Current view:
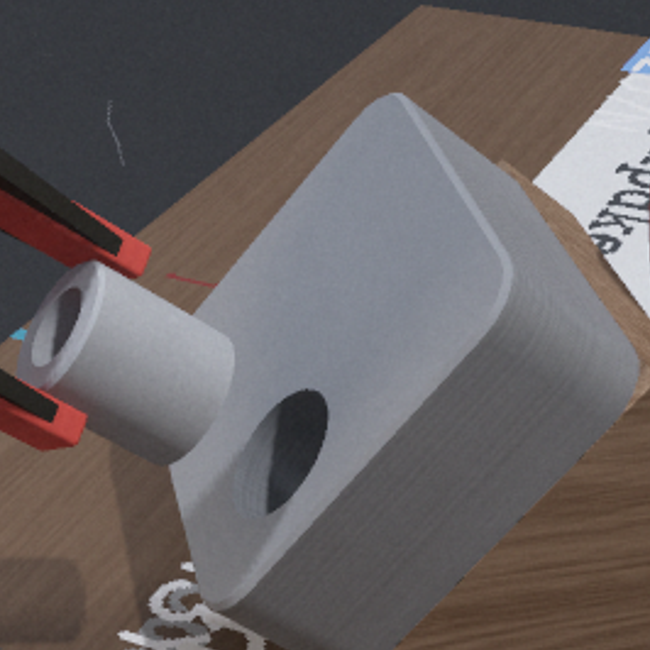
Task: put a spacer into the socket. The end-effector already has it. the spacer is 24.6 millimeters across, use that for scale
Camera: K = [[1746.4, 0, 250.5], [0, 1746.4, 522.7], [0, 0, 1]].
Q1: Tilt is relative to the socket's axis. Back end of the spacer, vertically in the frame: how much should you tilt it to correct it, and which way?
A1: 2°, up

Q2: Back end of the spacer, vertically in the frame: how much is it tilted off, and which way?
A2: 2°, down

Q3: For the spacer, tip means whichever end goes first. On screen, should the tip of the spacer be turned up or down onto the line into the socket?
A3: down
